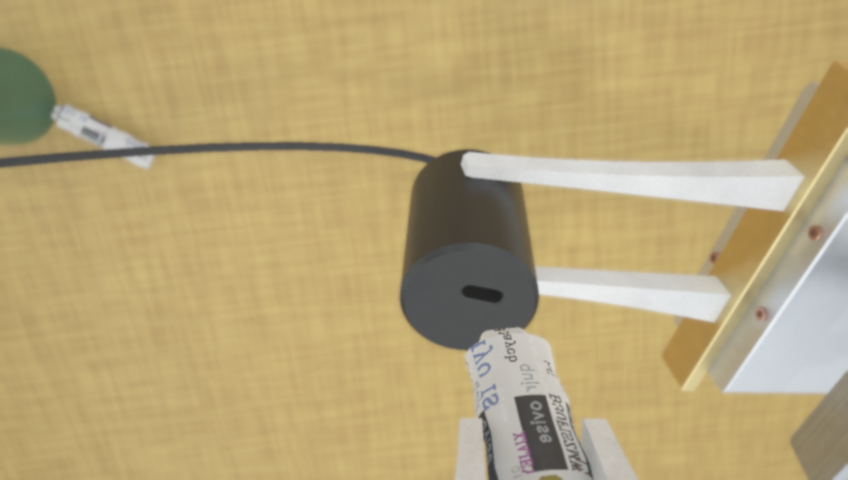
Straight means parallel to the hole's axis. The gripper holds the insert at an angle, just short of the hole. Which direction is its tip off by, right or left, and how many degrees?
Left, 7.5 degrees
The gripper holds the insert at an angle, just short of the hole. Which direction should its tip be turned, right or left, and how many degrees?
Right, 7.5 degrees
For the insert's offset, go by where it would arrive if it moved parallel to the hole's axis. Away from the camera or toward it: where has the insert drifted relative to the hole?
Toward it
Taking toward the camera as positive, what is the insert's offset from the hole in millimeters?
13.9 mm
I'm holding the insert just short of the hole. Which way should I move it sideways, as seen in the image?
Left.
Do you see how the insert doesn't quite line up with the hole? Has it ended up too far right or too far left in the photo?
It's ended up too far right.
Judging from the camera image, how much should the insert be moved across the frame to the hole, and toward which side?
4.0 mm toward the left
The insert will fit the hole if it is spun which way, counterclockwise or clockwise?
clockwise
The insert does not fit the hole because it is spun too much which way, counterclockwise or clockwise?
counterclockwise
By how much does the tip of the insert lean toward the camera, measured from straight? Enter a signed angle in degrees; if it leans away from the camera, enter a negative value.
2.2°
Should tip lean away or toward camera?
away
